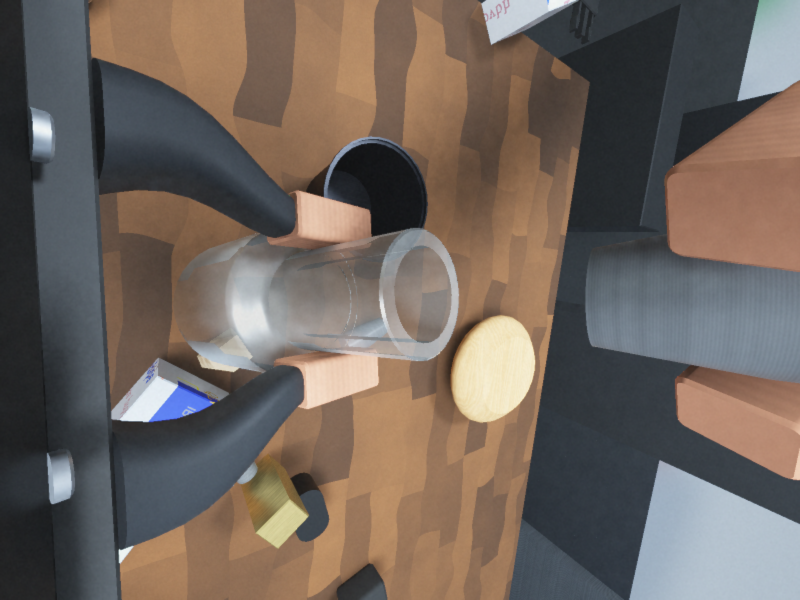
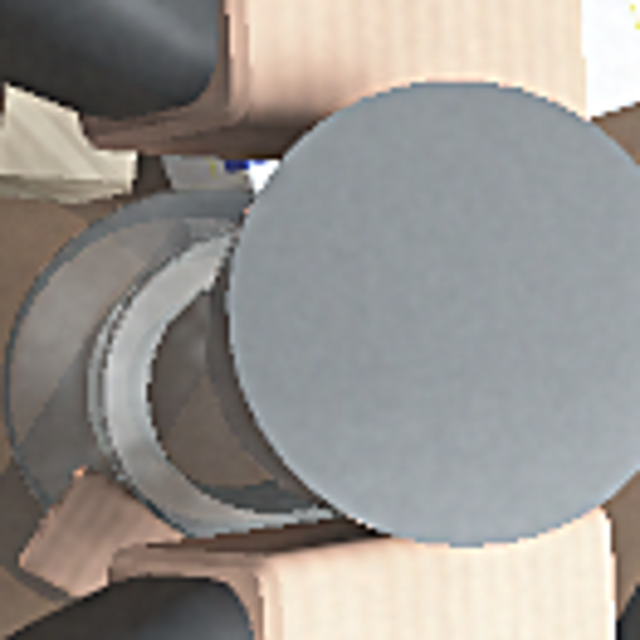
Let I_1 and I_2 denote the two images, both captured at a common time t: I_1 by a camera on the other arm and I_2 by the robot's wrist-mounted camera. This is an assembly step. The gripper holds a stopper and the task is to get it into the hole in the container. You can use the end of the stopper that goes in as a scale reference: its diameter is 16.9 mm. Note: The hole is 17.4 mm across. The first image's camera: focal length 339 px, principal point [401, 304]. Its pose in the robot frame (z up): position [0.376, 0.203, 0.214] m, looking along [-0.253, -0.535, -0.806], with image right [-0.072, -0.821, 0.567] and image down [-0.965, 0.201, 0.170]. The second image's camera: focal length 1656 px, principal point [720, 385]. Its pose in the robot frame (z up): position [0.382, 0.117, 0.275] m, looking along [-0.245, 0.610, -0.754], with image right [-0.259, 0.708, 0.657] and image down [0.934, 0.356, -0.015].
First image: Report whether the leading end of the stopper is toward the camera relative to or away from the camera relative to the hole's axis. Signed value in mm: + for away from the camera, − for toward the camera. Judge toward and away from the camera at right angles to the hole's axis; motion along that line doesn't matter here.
+1.0

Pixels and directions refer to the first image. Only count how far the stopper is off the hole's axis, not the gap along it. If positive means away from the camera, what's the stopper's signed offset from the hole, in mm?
+1.0 mm

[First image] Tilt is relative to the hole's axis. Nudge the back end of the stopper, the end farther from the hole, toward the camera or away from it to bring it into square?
Toward the camera

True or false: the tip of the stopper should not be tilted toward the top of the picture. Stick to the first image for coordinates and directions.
True

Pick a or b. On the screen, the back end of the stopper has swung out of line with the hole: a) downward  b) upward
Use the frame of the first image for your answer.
a
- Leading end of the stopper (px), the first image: [594, 297]
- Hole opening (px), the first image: [426, 294]
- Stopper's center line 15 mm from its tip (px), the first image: [757, 296]
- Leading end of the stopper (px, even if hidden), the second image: [338, 360]
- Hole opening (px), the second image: [277, 391]
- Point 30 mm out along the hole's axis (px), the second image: [350, 394]
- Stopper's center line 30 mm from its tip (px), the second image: [462, 316]
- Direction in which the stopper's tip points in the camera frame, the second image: [-0.37, 0.04, 0.93]
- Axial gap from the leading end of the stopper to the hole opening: 26.3 mm
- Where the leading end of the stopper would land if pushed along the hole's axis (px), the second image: [277, 364]
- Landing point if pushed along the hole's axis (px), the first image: [429, 302]
